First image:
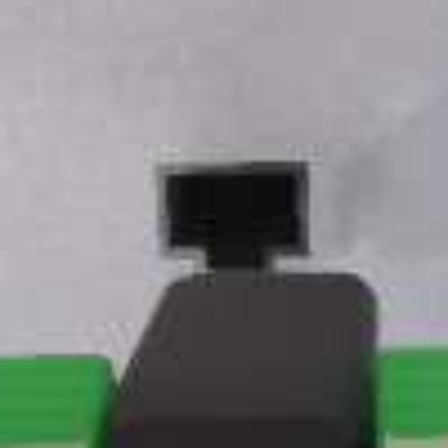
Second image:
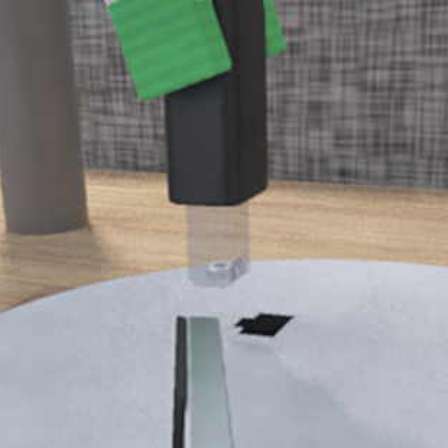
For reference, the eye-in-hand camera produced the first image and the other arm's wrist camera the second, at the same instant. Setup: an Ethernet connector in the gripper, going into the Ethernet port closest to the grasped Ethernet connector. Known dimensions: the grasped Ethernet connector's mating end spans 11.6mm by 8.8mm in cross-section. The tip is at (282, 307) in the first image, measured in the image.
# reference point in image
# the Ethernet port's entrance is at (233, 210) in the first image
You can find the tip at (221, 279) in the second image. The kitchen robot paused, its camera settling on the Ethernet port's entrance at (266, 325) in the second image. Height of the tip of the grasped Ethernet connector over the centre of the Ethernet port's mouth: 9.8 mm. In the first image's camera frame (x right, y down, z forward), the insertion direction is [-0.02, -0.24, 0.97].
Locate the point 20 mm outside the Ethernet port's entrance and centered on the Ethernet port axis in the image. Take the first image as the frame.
(219, 259)
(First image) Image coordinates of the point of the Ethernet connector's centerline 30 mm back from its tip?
(255, 411)
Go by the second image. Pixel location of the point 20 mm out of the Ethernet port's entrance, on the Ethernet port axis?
(264, 219)
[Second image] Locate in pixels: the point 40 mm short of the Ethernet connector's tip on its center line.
(214, 47)
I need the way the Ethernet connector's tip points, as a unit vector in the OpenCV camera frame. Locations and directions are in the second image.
[0.05, 0.93, 0.37]
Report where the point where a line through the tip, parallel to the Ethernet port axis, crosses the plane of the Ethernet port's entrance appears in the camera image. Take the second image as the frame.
(223, 329)
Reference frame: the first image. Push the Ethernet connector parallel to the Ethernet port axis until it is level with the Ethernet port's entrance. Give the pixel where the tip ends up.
(285, 280)
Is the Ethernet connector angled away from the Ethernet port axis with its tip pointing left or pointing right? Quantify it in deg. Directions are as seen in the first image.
Right, 2 degrees
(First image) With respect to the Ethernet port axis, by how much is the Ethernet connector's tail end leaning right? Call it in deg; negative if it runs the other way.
-2
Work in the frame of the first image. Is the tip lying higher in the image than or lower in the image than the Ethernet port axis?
Lower
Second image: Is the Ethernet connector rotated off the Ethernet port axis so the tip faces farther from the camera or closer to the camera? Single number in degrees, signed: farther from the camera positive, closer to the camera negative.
-2
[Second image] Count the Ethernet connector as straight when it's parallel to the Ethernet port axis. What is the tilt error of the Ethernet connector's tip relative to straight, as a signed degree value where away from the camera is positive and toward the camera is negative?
-2°
